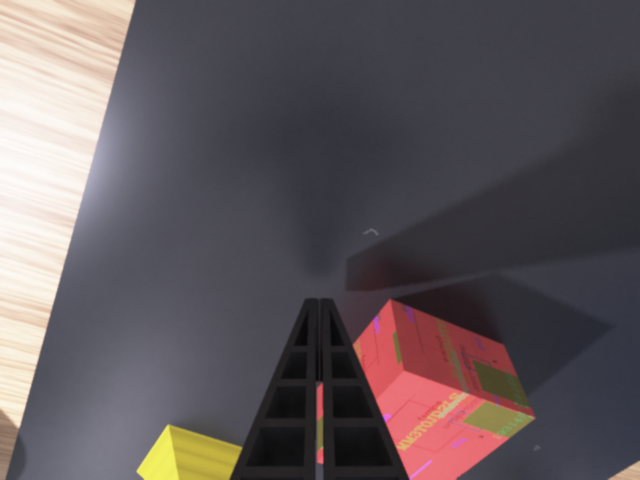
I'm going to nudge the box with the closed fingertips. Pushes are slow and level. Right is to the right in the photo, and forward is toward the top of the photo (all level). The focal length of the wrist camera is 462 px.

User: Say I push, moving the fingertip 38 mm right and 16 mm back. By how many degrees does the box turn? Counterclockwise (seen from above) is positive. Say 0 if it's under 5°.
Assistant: -26

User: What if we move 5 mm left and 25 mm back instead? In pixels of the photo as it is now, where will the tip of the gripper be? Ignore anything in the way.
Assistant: (307, 360)

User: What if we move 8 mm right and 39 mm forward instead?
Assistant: (344, 223)

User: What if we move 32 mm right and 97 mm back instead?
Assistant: (384, 460)

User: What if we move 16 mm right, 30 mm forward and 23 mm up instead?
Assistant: (375, 292)
